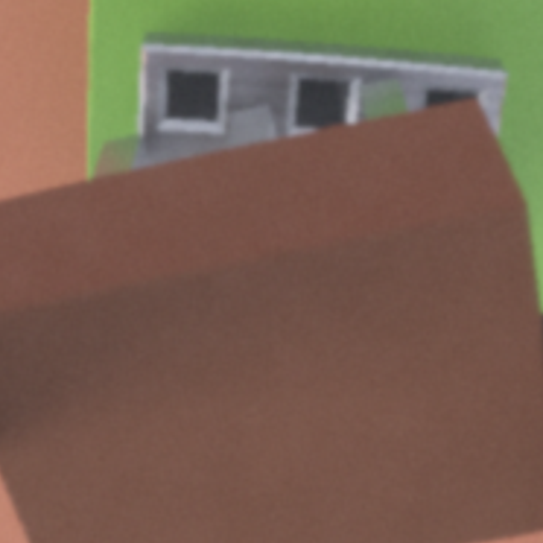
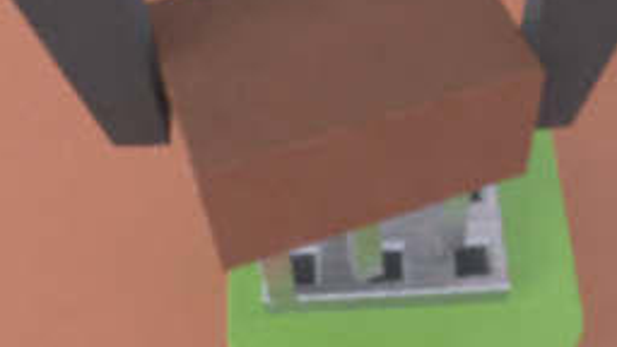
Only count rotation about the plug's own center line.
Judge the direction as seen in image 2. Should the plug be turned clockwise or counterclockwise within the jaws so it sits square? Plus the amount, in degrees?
Clockwise, 17°
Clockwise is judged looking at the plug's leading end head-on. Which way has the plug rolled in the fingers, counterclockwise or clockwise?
Clockwise
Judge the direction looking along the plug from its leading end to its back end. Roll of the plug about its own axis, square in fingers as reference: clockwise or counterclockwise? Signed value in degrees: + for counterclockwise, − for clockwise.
-17
